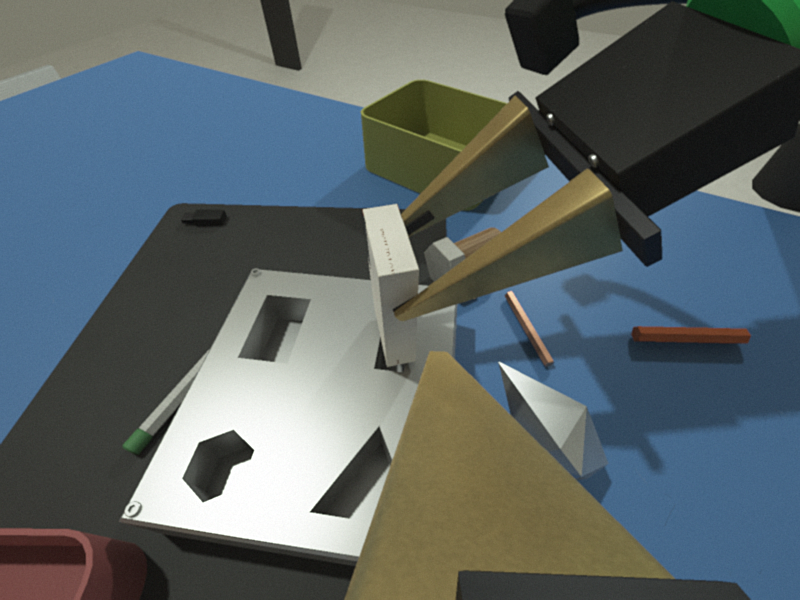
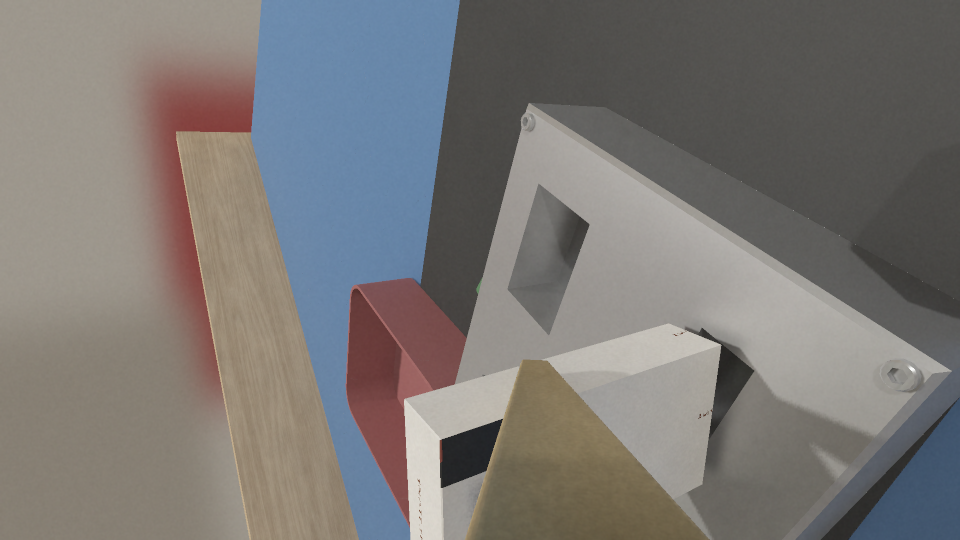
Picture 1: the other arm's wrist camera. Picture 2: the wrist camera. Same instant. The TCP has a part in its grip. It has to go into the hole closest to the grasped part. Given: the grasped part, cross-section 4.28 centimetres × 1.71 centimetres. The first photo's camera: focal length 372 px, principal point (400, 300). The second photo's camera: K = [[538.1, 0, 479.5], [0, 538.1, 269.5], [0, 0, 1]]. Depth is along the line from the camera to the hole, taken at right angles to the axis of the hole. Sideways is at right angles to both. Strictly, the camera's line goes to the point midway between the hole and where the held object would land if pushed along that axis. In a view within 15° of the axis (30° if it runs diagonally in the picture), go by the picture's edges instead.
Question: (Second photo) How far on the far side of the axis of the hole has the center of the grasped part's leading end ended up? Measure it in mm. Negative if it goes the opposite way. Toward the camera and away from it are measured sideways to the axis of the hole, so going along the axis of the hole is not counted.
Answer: -1.5
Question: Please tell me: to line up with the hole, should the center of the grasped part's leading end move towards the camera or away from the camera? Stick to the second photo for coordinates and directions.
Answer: Away
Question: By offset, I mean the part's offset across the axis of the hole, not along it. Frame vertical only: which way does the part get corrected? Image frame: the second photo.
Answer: Toward the bottom
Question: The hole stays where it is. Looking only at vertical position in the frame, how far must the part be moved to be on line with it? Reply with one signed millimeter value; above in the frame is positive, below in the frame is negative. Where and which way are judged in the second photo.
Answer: -1.0 mm
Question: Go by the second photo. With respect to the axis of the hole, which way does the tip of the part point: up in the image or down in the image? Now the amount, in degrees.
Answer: 1° up
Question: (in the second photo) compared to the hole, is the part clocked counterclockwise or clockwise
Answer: counterclockwise
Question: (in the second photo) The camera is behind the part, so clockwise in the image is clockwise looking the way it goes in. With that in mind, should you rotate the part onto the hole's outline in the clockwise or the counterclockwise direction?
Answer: Rotate it in the clockwise direction.
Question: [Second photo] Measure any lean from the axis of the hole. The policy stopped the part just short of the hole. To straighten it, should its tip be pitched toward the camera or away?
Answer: Its tip should be pitched away from the camera.
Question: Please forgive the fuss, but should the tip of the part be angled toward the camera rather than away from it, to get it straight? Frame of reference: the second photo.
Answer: No
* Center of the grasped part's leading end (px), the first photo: (394, 333)
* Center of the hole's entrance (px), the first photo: (393, 339)
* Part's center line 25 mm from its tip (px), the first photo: (392, 310)
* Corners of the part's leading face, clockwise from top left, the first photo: (374, 308), (400, 303), (415, 361), (387, 367)
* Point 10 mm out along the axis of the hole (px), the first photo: (393, 330)
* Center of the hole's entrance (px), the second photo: (693, 404)
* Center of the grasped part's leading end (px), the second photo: (686, 403)
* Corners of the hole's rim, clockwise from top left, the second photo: (701, 327), (754, 370), (685, 475), (644, 431)
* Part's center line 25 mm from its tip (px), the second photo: (621, 428)
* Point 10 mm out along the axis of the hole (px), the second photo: (670, 412)
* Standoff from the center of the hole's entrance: 4.1 mm
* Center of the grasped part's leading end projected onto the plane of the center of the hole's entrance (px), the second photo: (695, 399)
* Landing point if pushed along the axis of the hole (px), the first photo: (394, 337)
